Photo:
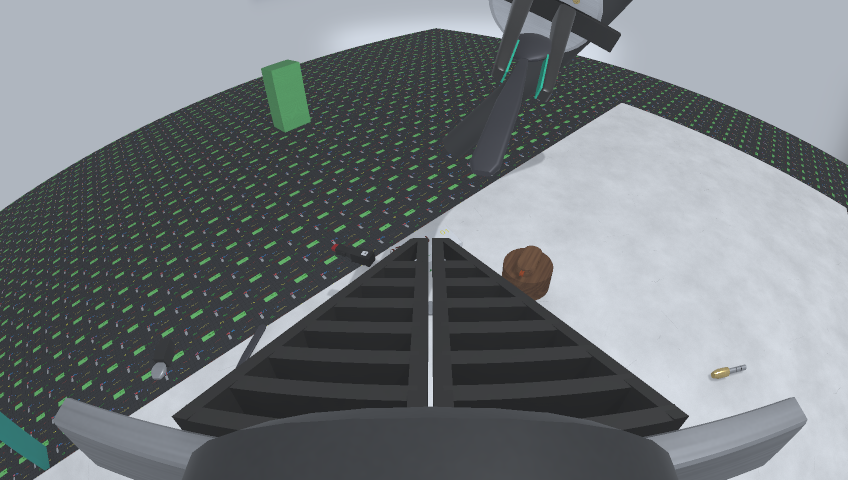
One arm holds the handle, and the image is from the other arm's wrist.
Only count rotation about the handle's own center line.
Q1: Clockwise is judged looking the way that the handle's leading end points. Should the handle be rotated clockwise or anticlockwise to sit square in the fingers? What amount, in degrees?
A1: anticlockwise, 22°
